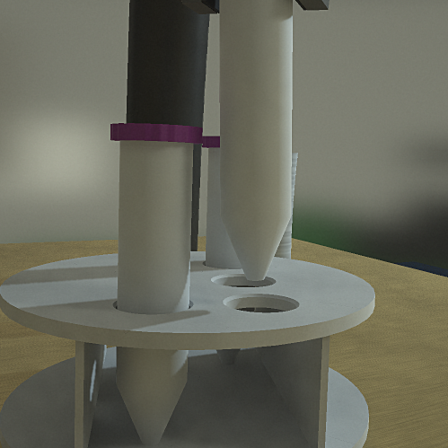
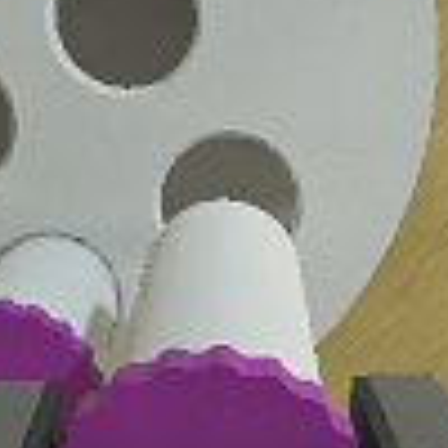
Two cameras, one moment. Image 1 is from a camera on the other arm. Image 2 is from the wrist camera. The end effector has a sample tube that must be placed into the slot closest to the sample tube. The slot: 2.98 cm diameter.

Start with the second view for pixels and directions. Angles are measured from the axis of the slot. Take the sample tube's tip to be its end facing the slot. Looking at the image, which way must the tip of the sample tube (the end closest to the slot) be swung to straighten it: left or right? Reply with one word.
left

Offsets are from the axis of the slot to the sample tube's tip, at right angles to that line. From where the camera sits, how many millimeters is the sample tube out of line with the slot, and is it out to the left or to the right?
1.0 mm, to the left

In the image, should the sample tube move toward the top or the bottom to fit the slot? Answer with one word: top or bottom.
top
